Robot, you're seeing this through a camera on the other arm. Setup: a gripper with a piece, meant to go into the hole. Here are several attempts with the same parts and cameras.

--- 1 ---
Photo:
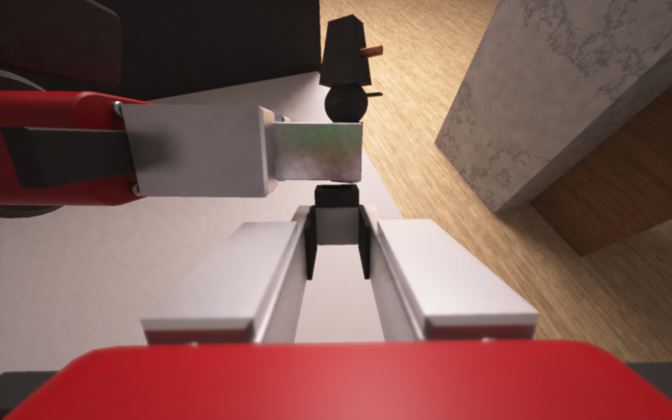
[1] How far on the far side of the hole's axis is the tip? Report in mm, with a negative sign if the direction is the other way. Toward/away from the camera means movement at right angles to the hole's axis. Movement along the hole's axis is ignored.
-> 0.2
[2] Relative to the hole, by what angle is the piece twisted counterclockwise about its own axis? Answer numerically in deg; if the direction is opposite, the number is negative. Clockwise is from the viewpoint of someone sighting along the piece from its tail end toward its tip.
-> -32
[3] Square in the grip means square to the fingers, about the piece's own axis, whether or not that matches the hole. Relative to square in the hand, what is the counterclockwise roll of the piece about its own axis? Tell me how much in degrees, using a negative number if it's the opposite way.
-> -32
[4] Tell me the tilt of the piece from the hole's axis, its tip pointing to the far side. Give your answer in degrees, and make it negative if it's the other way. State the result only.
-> 0
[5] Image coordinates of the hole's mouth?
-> [336, 187]
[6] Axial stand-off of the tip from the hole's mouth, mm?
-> 2.3 mm

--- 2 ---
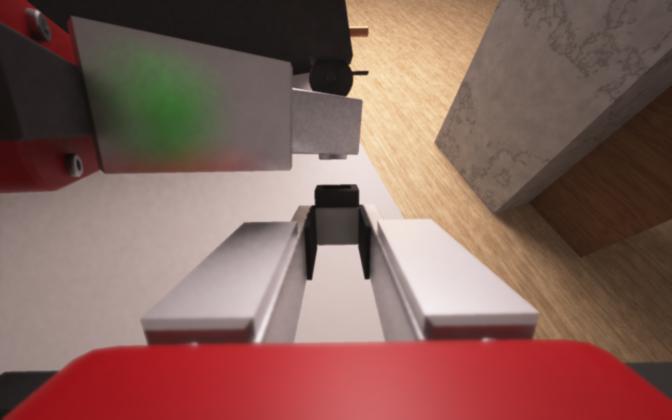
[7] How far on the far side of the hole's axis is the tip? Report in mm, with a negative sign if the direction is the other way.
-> 4.3
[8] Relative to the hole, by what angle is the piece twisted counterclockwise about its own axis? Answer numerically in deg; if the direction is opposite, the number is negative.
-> 2
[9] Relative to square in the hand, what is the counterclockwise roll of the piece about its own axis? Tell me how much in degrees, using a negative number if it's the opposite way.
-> -29
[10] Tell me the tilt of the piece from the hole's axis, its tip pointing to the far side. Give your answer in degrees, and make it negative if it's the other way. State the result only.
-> 2
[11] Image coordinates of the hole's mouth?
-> [336, 187]
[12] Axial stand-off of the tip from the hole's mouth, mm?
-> 11.4 mm
